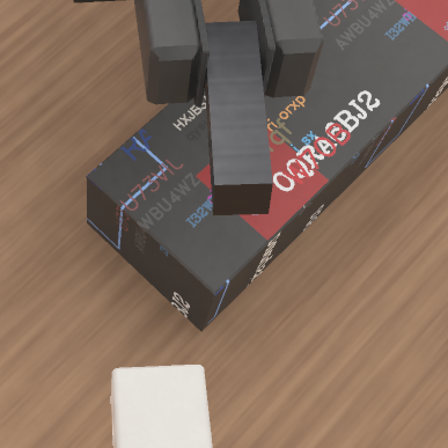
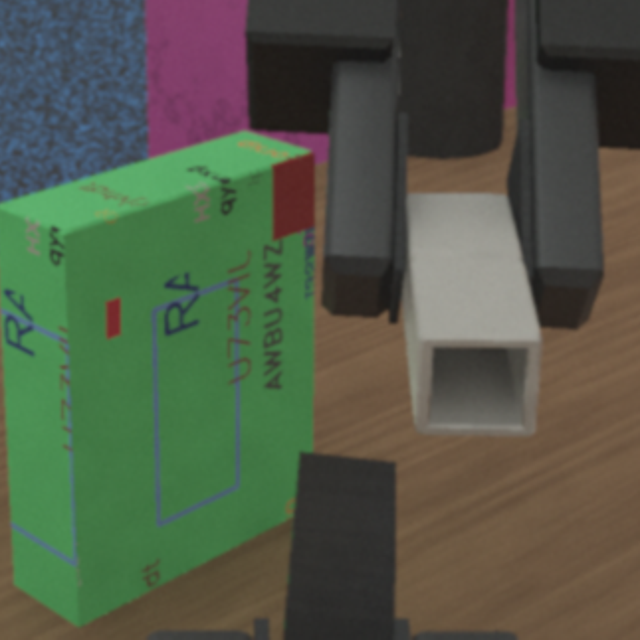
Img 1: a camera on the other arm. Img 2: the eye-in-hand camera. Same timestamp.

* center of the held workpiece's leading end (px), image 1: (242, 199)
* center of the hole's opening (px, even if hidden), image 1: (155, 382)
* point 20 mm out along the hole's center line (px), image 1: (145, 261)
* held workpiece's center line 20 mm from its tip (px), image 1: (233, 97)
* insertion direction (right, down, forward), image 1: [0.05, 0.85, -0.52]
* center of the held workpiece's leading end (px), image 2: (343, 495)
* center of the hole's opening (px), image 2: (478, 388)
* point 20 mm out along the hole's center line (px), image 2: (498, 506)
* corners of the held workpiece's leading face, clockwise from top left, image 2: (299, 451), (396, 461), (386, 538), (292, 527)
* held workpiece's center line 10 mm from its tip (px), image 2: (339, 568)
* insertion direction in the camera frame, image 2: [0.05, -0.42, 0.90]
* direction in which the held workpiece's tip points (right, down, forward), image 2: [0.11, -0.43, 0.90]
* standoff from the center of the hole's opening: 26.7 mm
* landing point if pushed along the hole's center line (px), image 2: (337, 336)
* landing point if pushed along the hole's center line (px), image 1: (265, 360)
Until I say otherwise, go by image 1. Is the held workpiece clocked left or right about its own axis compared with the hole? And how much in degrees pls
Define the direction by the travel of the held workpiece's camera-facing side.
4° left
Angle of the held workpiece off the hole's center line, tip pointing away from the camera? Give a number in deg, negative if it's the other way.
-1
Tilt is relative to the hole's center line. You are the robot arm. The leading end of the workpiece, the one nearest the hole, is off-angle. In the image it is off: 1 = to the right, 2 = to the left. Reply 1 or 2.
2
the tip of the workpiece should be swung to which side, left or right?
right
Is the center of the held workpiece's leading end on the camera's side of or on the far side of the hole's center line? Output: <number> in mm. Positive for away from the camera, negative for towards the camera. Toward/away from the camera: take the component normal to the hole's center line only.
-4.2
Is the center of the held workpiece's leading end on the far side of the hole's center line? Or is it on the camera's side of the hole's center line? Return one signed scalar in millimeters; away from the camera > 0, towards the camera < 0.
-4.2
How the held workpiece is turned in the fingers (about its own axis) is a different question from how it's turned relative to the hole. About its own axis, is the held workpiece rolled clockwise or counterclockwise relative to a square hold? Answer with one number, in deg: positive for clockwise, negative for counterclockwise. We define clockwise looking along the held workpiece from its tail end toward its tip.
4
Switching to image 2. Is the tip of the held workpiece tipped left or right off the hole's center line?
right
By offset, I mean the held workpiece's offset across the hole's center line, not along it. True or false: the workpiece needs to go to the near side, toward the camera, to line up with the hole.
False
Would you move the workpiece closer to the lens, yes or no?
No
